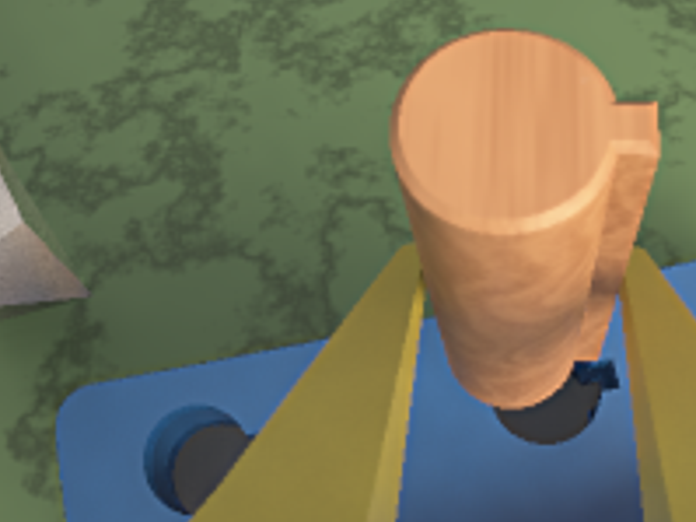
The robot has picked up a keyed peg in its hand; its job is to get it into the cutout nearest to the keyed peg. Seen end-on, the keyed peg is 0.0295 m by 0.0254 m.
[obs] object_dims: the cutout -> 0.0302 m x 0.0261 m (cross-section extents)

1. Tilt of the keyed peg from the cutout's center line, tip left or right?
right
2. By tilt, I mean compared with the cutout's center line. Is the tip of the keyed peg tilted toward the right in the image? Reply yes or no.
yes
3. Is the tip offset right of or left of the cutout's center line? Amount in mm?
left, 9.6 mm
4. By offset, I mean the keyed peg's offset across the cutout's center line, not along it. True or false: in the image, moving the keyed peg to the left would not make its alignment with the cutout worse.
False
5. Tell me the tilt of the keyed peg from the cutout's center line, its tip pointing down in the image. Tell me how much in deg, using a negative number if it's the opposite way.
0
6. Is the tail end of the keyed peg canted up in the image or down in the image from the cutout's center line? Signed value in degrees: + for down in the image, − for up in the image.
0
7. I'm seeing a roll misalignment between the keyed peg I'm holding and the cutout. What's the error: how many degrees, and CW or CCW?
14° CW
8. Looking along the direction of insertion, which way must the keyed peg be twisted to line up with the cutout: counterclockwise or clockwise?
counterclockwise
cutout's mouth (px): (545, 389)
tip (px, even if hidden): (511, 345)
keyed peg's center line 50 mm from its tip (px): (508, 257)
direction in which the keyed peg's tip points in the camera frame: [-0.02, 0.39, 0.92]
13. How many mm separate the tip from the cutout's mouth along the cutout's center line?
Unclear from nearly end-on: probably 28 to 52 mm. A side view would settle it.
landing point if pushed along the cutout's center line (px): (503, 385)
